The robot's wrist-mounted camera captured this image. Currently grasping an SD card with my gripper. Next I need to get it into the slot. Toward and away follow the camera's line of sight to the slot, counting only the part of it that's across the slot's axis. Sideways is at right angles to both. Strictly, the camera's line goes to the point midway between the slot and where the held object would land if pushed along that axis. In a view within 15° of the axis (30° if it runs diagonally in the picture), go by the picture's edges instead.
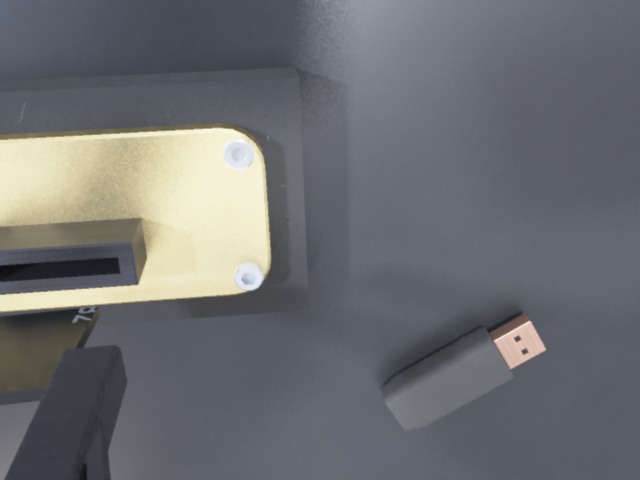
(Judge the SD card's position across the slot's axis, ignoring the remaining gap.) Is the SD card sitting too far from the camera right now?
Yes
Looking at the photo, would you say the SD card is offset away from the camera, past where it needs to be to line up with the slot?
Yes
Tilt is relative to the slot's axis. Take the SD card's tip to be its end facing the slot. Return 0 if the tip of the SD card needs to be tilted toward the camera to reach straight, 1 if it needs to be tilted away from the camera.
0
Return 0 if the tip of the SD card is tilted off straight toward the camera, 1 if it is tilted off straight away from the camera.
1
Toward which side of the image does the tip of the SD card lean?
Right
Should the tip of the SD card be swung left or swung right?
It should be swung left.
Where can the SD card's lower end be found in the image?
x=36, y=317
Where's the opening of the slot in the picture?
x=55, y=269
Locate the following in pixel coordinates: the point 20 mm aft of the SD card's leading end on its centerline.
x=1, y=365
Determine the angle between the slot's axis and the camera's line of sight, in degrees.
30°
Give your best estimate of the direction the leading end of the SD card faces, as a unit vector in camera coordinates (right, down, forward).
[-0.11, -0.29, 0.95]
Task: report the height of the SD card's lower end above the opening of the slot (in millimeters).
9.5 mm
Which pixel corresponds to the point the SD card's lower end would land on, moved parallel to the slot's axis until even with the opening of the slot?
x=50, y=294
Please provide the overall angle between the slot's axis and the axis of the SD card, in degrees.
7°
